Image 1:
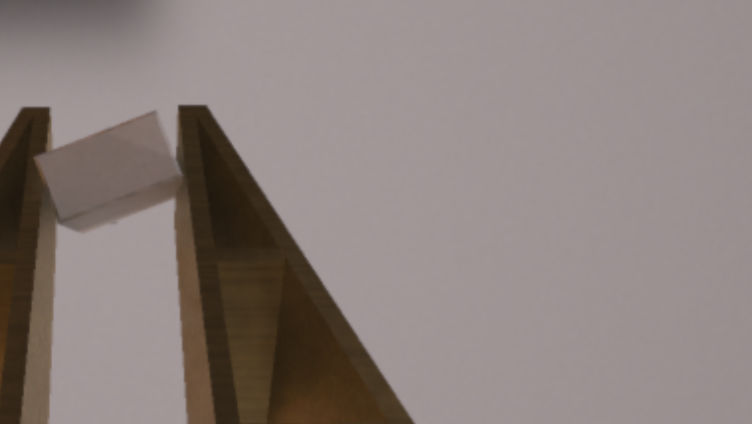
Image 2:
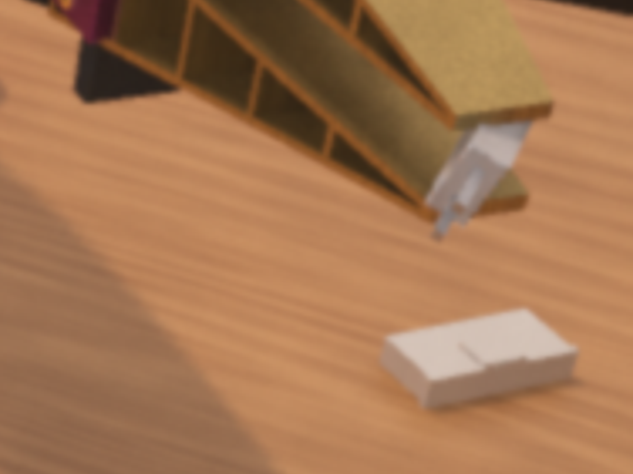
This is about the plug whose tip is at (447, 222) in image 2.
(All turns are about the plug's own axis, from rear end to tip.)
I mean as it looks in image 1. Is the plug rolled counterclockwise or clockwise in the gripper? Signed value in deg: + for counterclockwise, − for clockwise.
20
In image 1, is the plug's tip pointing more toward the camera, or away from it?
Away
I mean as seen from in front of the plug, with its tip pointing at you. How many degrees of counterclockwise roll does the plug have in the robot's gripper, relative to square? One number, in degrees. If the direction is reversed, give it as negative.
-20
